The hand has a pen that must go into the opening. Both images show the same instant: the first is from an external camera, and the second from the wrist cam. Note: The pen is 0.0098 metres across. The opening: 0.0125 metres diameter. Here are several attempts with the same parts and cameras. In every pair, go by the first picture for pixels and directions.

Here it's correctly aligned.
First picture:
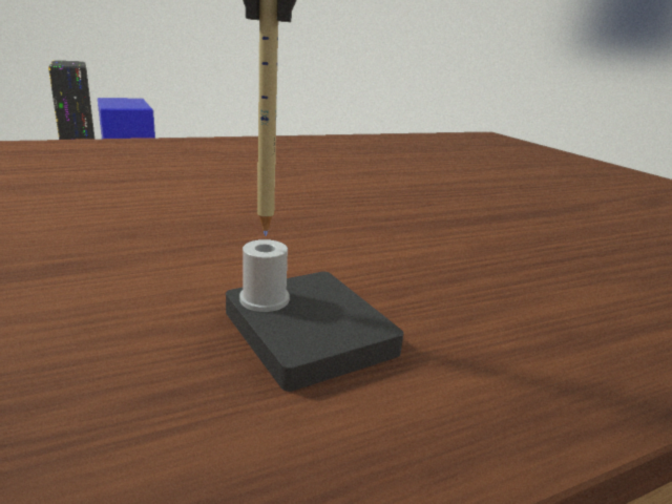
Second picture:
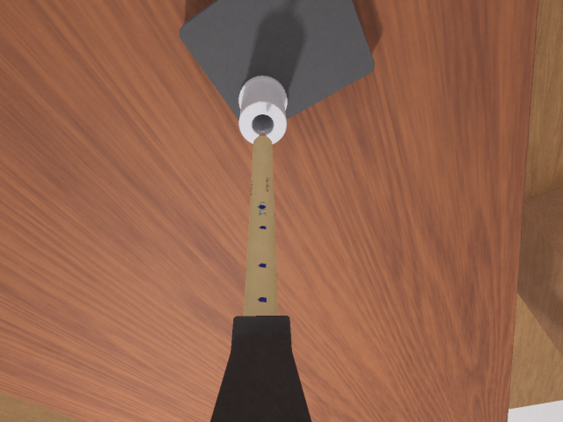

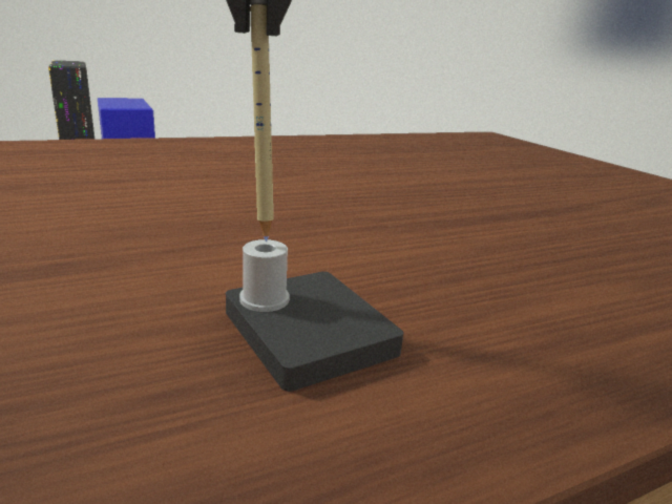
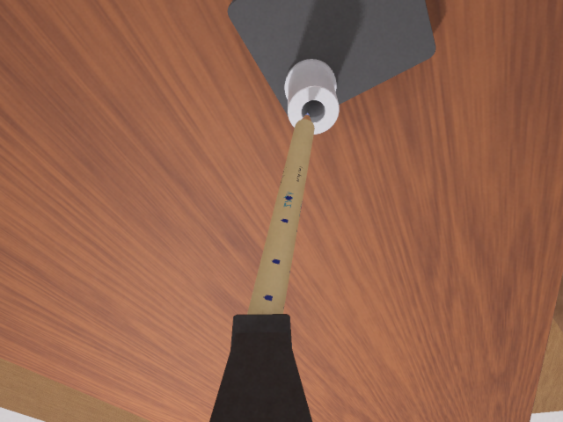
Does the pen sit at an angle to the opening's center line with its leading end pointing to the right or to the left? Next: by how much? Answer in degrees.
right, 3 degrees

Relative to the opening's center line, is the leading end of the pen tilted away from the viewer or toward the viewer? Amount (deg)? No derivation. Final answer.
toward, 9 degrees

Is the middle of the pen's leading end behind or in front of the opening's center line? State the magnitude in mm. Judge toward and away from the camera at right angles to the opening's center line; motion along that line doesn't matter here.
behind, 3.1 mm

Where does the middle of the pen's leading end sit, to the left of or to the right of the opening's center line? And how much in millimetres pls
right, 0.4 mm

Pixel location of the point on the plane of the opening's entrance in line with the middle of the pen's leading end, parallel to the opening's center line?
(266, 246)

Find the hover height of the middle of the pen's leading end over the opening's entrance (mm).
2.9 mm

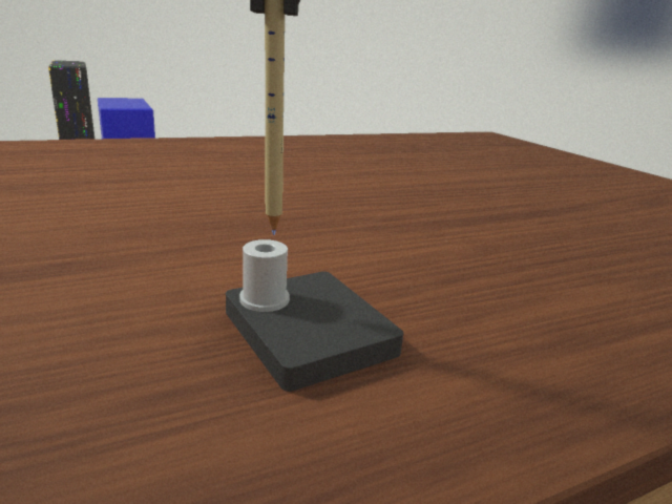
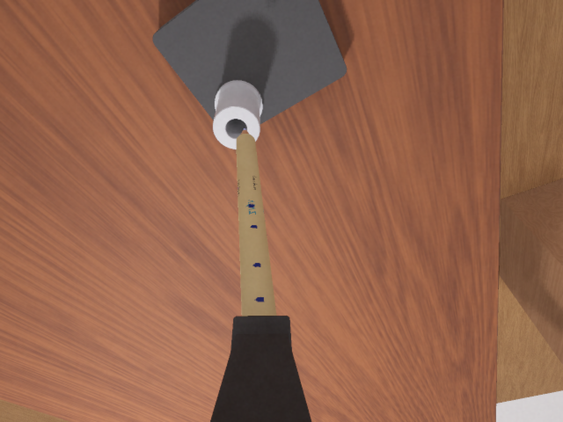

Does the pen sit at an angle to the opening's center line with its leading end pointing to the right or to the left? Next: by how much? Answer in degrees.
right, 1 degree

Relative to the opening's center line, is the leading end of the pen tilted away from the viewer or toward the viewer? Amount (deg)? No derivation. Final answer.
away, 3 degrees

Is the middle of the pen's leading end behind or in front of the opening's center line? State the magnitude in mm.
in front, 5.9 mm

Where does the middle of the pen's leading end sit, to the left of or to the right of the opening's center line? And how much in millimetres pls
right, 4.9 mm

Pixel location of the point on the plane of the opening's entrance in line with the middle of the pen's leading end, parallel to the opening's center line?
(273, 252)

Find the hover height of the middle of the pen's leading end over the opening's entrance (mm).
11.1 mm
